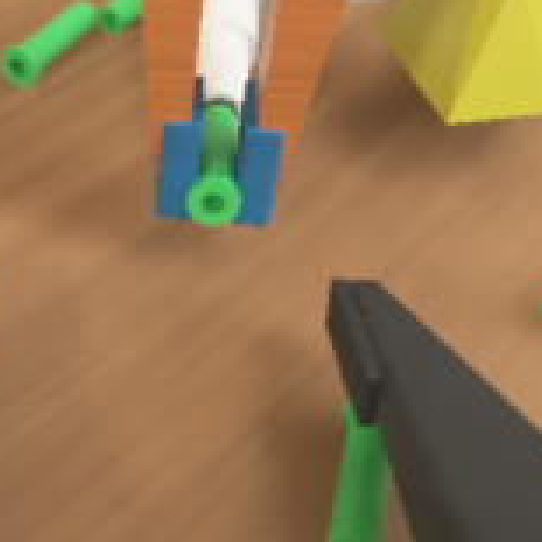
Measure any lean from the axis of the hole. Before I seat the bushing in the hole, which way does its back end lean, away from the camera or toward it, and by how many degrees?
Toward the camera, by 4 degrees.
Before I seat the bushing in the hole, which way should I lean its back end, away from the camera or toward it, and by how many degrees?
Away from the camera, by 4 degrees.
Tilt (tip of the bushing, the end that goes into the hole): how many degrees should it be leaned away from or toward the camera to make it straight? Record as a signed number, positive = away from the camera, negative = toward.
-4°
